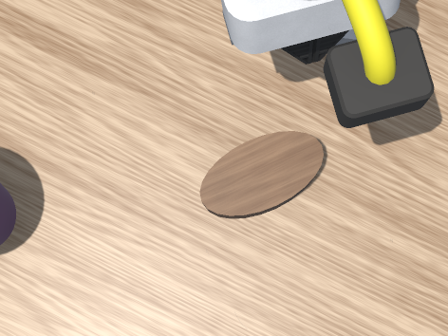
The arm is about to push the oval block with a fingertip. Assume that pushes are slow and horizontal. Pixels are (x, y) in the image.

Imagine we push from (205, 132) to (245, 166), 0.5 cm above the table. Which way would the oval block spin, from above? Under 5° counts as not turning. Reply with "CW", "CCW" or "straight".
straight
